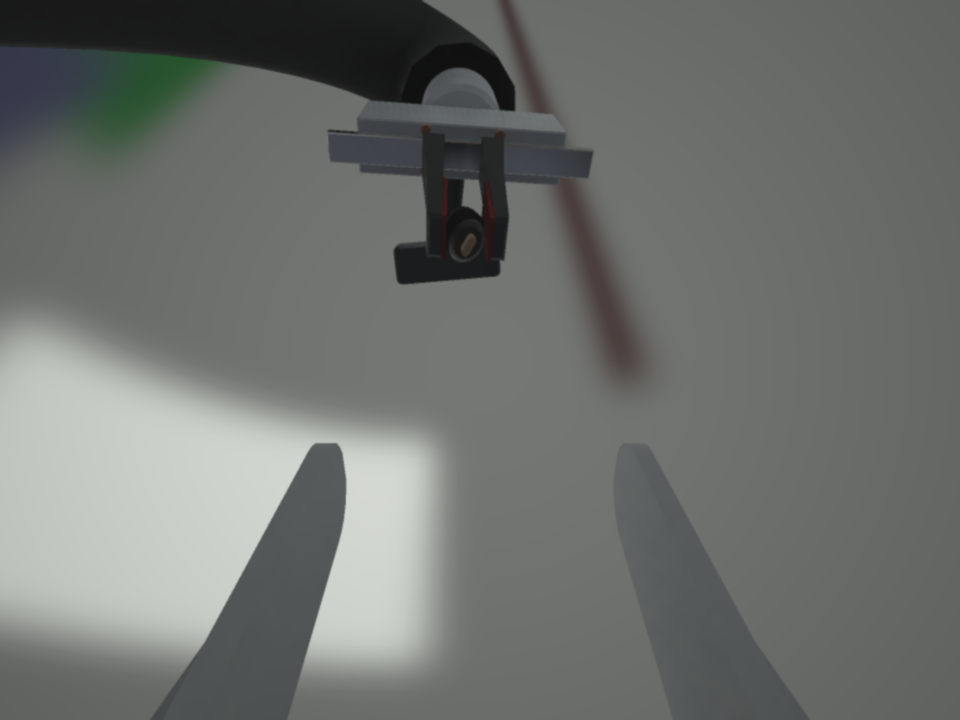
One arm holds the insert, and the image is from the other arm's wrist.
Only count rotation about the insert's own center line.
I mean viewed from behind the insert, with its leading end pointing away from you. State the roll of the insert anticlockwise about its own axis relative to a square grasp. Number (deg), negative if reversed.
28
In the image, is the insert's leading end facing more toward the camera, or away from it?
Toward
